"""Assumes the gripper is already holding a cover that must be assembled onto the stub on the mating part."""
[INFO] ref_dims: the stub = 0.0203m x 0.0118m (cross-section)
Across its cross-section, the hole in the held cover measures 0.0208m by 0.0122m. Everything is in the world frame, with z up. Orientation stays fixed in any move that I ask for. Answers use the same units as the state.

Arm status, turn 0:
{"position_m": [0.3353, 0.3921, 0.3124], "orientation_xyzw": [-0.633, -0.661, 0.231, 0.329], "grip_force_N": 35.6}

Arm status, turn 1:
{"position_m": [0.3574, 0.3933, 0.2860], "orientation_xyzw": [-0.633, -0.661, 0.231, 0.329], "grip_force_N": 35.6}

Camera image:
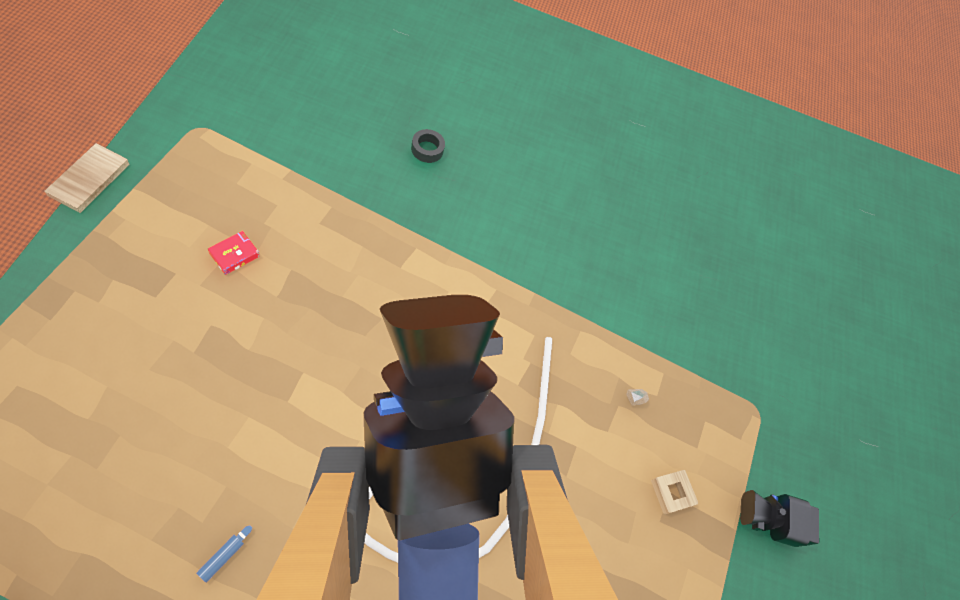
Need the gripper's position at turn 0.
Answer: [0.3353, 0.3921, 0.3124]
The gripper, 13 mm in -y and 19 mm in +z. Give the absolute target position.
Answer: [0.3574, 0.3803, 0.3050]
